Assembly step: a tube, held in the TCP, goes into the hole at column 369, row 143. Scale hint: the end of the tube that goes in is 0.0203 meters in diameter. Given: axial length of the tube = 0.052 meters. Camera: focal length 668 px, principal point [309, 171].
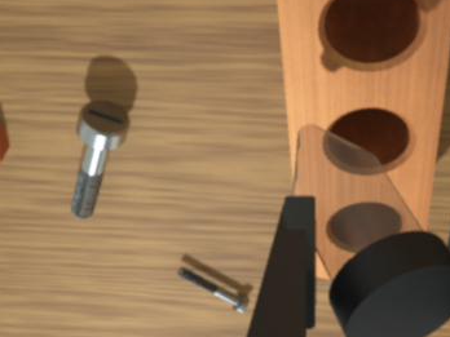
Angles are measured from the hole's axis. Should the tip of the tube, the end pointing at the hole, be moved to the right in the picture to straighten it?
Yes
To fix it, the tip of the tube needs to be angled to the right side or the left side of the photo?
It needs to be angled to the right side.
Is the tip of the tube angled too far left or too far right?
Too far left
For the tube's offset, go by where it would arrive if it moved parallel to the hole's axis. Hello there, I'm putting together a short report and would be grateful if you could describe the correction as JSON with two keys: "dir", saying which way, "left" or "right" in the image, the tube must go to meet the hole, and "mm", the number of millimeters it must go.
{"dir": "right", "mm": 15}
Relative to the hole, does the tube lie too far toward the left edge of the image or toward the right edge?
It lies too far toward the left edge.
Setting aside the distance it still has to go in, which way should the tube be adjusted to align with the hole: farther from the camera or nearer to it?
Farther
